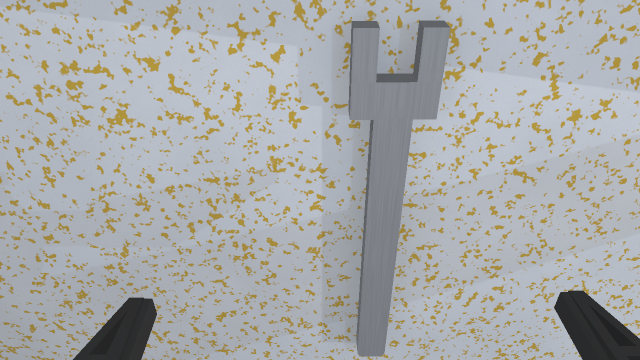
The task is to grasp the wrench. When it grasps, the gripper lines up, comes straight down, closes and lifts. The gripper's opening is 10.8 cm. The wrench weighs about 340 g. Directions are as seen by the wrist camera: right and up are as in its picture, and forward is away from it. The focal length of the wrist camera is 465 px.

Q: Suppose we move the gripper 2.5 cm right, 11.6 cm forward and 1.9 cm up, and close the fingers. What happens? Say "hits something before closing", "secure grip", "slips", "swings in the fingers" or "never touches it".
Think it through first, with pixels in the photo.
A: Open fingertips: (283, 207) and (490, 204)
Their height above the table: 0.4 cm
Way in: clear.
The fingers overlap it by 0.7 cm from their tips.
Width at the pads: 1.6 cm
Once gripped, the pads press on it head-on.
Weight: about 340 g
Center of mass: (382, 210), 0.2 cm horizontally from the middle of where it's gripped
The pads can hold that.
Answer: secure grip

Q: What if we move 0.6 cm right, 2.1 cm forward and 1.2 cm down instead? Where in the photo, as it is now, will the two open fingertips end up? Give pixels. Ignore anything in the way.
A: (199, 323) and (541, 318)

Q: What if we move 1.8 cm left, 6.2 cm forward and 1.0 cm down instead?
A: (165, 288) and (432, 284)

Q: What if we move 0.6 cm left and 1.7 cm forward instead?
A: (156, 290) and (508, 284)

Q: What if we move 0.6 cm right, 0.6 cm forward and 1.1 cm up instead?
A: (185, 260) and (566, 254)

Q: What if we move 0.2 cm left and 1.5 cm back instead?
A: (125, 322) and (582, 315)
